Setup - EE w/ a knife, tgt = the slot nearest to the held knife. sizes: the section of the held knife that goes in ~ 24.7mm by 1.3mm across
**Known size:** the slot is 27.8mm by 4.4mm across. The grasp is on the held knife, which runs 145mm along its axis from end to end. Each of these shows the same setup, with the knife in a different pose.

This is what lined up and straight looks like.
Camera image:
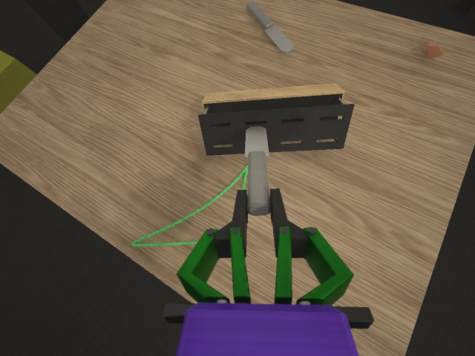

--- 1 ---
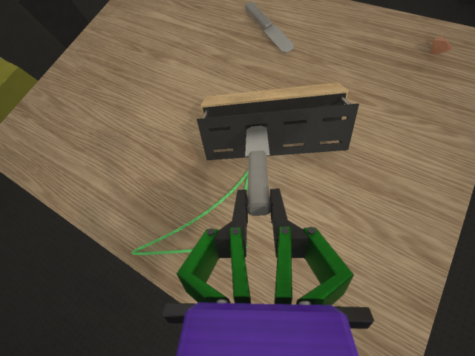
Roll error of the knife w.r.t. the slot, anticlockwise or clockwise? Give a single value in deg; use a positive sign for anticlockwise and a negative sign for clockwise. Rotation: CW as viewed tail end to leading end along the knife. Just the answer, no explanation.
0
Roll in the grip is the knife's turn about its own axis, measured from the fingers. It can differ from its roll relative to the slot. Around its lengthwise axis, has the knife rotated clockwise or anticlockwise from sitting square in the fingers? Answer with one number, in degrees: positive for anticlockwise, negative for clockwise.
2
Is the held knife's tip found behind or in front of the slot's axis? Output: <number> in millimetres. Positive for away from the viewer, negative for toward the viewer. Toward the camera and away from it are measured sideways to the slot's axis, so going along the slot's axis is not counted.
0

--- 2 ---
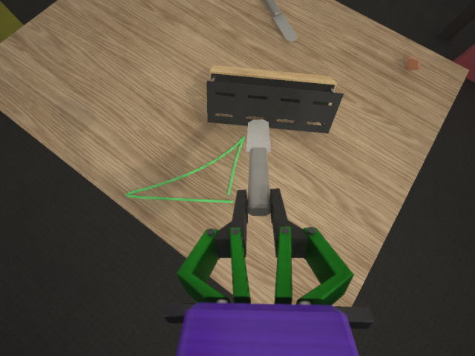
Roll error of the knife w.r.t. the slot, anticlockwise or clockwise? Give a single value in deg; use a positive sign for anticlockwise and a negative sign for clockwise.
8
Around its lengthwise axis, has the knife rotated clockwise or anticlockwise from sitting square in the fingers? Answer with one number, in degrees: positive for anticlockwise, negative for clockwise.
-1
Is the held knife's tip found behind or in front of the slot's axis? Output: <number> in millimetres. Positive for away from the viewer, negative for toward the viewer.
6

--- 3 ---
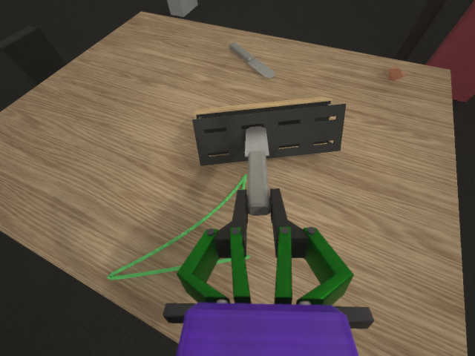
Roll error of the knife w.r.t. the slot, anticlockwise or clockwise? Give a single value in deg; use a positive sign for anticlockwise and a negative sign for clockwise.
0
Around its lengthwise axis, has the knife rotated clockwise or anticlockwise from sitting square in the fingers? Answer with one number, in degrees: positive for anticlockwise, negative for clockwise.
0
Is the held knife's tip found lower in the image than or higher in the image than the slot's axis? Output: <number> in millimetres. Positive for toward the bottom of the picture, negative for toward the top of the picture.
0

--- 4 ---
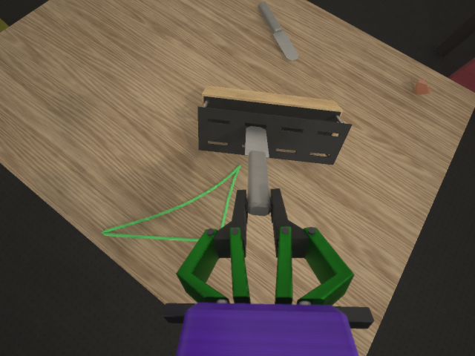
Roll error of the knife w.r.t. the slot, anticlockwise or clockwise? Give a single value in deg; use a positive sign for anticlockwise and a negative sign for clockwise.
0
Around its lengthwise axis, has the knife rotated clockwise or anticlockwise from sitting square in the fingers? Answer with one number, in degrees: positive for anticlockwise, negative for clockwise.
-11
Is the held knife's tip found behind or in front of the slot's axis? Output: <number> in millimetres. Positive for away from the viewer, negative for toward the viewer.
-1
